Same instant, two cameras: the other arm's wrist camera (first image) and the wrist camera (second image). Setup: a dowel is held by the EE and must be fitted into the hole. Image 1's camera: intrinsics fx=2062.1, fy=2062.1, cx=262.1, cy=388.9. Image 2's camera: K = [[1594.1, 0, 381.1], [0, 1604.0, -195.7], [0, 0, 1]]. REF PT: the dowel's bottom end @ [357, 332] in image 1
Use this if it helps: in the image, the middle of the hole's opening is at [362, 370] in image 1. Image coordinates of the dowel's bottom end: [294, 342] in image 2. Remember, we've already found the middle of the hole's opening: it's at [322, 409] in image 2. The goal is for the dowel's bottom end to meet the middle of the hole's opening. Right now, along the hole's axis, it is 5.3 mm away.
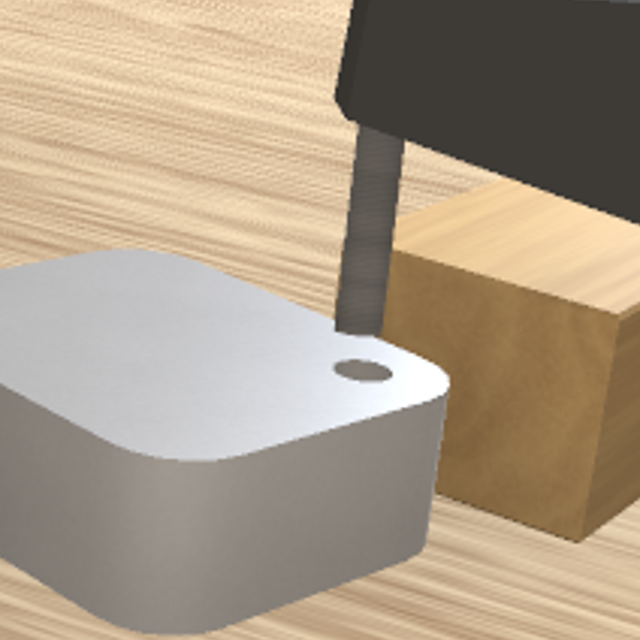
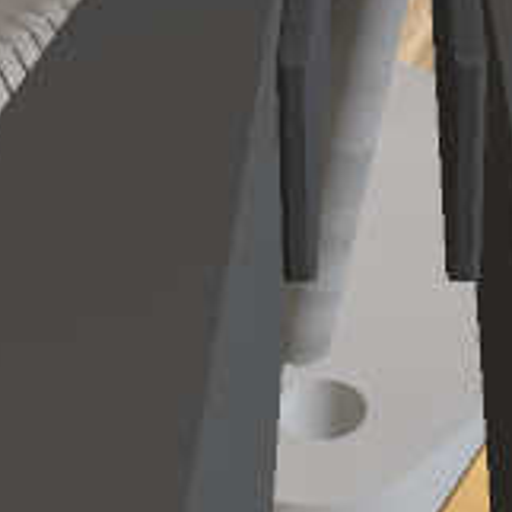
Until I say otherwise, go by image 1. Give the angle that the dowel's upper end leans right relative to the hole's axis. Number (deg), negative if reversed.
-1
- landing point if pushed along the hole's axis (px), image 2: [295, 399]
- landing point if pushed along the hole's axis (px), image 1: [352, 375]

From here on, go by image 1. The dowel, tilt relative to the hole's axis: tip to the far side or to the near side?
near side

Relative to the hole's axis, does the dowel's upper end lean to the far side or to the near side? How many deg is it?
far side, 12°
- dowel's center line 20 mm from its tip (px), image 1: [378, 156]

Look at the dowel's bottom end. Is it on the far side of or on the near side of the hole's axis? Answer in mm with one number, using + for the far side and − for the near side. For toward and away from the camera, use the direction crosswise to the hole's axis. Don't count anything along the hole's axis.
-2.1

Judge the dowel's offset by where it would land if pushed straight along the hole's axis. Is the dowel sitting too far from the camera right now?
No

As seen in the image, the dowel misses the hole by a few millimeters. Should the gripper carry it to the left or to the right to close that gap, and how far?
To the right, 1.1 mm

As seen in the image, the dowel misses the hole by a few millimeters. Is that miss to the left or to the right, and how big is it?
To the left, 1.1 mm
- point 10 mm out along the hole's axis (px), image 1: [373, 288]
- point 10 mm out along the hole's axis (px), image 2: [320, 298]

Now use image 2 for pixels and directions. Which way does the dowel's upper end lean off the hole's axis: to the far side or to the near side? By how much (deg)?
0°
